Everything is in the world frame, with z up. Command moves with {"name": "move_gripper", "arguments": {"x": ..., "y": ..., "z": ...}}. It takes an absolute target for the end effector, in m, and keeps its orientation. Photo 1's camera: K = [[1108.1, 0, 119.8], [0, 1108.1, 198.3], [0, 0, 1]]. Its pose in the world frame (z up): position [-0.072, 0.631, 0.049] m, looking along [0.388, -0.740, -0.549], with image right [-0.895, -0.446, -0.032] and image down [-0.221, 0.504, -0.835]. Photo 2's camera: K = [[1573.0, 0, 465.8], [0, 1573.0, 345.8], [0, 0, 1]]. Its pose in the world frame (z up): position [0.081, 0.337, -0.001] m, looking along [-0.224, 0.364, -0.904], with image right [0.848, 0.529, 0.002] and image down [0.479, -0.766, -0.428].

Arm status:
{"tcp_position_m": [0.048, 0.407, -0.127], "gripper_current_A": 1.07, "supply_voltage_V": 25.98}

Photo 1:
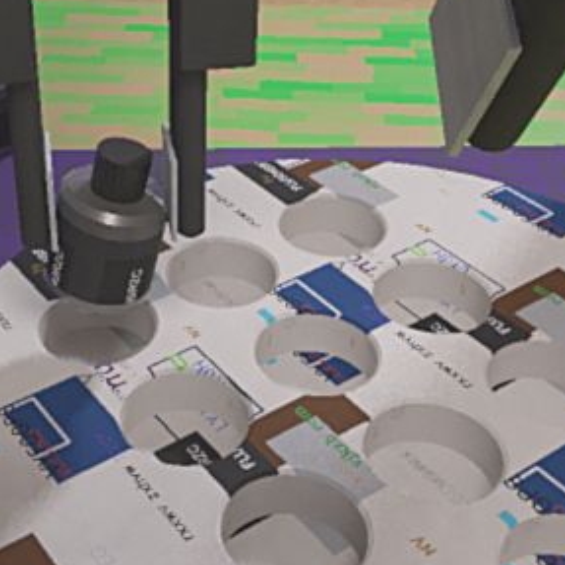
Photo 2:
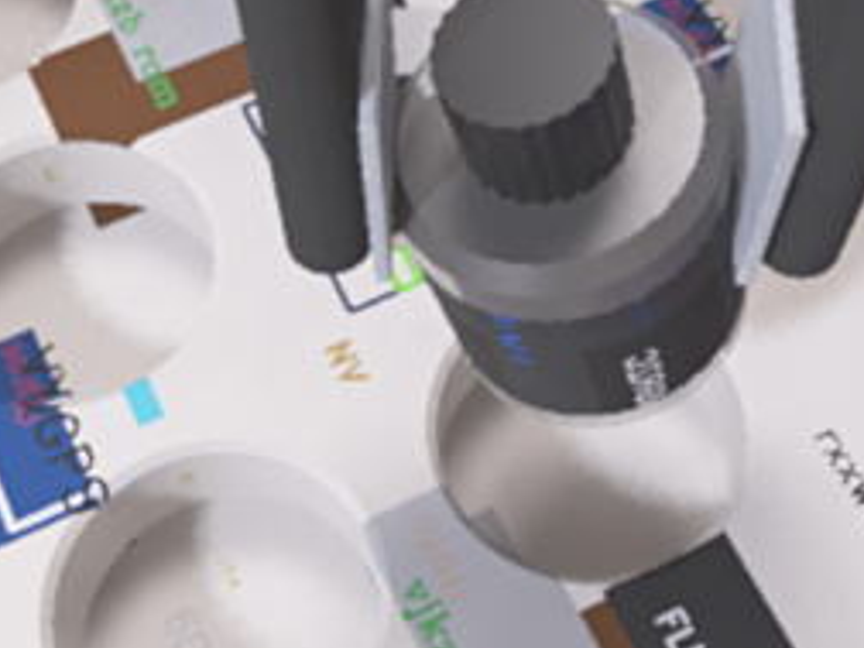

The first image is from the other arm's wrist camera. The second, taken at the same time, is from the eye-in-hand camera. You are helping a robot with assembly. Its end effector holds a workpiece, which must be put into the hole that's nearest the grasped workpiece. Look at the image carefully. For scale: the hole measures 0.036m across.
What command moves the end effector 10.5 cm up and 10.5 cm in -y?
{"name": "move_gripper", "arguments": {"x": 0.048, "y": 0.302, "z": -0.022}}

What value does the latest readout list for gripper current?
1.07 A

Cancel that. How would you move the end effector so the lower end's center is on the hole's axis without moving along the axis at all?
{"name": "move_gripper", "arguments": {"x": 0.051, "y": 0.402, "z": -0.127}}
